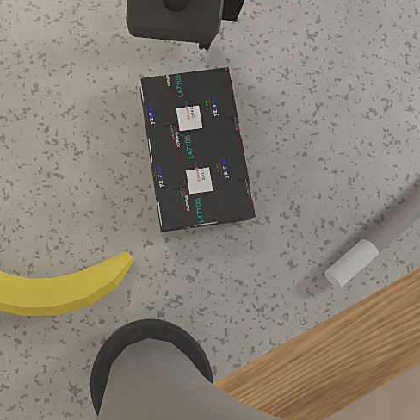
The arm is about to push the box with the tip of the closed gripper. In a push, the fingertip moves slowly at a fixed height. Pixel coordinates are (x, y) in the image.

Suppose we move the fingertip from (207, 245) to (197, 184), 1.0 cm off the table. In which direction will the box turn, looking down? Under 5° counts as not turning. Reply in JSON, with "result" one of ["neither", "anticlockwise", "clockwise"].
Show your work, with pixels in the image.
In the image, it goes mostly up.
The center of mass is at (194, 149).
The push's line passes through the center of mass.
Pushing up, through the center of mass, slides it with almost no turn.
Answer: {"result": "neither"}
